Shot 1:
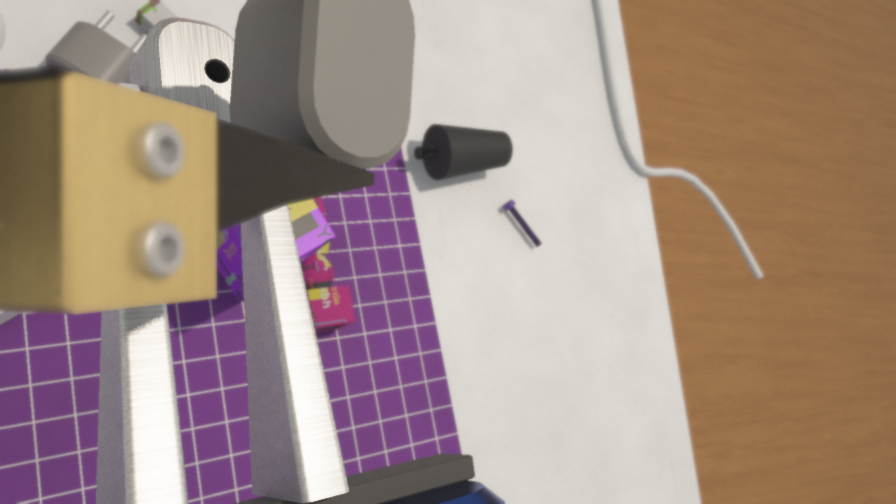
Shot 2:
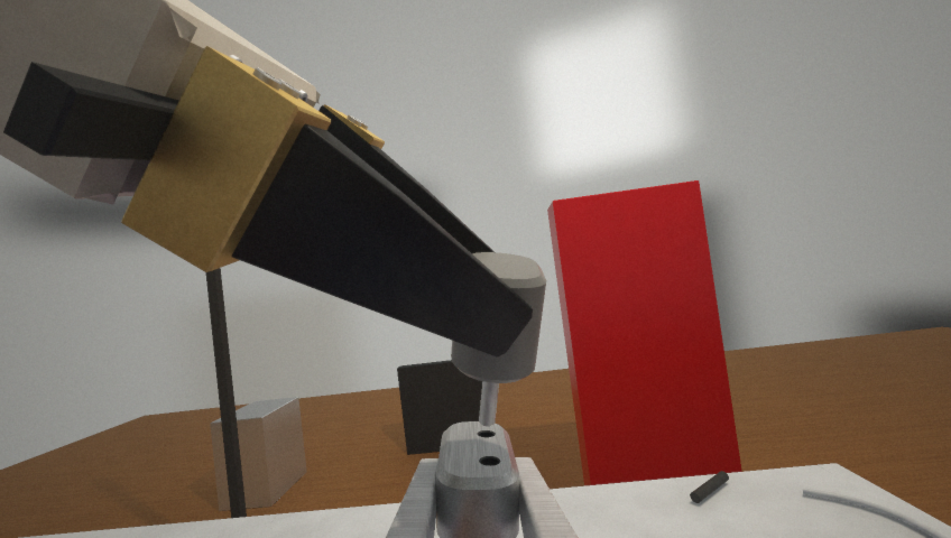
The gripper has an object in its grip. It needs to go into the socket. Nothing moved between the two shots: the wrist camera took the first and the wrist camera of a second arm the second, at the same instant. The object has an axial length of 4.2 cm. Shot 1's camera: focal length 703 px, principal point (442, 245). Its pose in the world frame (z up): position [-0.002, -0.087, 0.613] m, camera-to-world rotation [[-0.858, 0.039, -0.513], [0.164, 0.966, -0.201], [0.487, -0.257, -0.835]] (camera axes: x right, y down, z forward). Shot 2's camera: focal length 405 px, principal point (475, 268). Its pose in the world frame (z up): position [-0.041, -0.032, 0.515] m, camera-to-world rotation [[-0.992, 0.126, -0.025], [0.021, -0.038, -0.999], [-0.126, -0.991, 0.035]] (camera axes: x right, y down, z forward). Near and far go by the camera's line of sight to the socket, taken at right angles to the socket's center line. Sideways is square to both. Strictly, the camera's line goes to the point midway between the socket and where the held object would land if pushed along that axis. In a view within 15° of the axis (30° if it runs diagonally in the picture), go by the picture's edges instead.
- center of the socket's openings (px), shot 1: (221, 110)
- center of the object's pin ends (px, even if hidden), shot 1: (245, 97)
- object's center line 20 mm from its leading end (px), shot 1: (295, 81)
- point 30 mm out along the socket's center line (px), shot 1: (276, 49)
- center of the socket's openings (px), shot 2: (487, 446)
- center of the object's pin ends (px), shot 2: (487, 403)
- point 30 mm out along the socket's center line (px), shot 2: (487, 346)
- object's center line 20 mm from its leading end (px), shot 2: (494, 340)
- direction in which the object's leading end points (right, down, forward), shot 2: [-0.09, 0.97, 0.22]
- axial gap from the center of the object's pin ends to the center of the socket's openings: 13.5 mm
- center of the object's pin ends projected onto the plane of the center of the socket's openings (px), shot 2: (488, 450)
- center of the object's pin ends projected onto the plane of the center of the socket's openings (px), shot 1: (222, 121)
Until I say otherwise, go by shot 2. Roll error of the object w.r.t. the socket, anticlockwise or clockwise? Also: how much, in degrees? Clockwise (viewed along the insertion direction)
4° clockwise
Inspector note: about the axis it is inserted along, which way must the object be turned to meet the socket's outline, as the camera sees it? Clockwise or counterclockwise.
counterclockwise
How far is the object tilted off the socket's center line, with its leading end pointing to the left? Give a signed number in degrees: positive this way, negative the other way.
6
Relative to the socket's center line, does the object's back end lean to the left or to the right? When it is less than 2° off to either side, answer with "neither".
right
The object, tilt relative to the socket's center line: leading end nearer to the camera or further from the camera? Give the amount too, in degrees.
13° further
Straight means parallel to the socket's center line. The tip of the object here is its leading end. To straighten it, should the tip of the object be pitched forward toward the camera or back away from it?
The tip should be pitched forward toward the camera.
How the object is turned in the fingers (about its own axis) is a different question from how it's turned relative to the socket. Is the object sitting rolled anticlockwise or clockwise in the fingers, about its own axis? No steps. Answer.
clockwise
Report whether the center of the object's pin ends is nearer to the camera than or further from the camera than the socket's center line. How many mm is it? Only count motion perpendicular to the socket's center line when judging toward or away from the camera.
2.7 mm nearer
